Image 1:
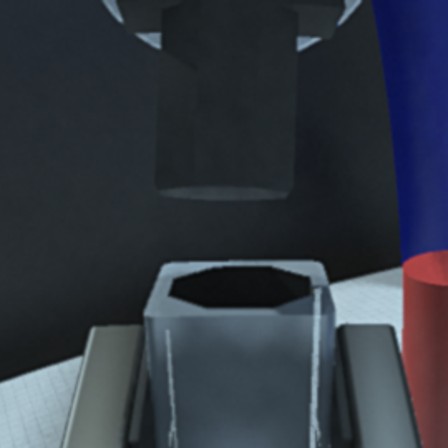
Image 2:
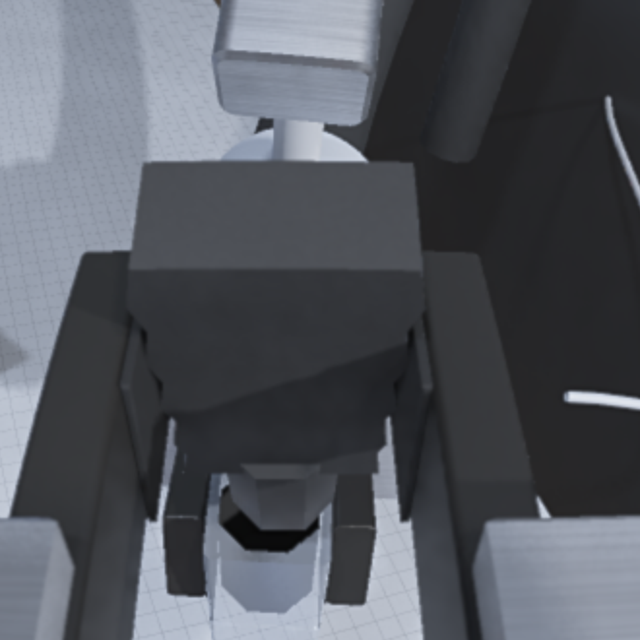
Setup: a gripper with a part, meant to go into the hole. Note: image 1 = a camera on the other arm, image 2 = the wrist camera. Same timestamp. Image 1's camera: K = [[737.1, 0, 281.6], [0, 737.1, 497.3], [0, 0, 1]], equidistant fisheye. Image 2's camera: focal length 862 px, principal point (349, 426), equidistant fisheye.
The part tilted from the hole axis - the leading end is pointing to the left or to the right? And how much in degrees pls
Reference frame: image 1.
left, 2 deg

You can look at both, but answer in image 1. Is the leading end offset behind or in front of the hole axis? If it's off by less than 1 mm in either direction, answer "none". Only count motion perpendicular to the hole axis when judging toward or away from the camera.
behind

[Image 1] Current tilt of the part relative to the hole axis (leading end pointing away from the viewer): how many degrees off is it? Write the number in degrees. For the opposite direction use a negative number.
-17

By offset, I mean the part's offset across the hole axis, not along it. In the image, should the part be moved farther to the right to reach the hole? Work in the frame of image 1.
Yes

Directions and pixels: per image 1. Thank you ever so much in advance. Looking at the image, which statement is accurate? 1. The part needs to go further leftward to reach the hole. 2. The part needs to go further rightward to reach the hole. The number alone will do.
2
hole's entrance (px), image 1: (241, 285)
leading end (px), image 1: (223, 193)
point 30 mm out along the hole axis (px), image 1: (240, 29)
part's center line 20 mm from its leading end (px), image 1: (229, 32)
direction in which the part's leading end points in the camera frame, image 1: [-0.03, 0.95, 0.30]
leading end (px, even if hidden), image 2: (283, 483)
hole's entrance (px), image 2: (269, 508)
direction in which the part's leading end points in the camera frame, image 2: [-0.06, 0.38, 0.92]
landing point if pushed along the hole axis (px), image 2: (281, 520)
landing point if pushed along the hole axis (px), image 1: (225, 280)

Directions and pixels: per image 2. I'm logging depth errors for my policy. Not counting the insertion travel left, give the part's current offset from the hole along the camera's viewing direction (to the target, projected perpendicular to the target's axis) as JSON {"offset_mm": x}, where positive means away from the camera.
{"offset_mm": -2.2}

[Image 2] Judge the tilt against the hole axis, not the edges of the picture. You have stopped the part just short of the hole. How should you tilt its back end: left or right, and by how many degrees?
Right, 2°
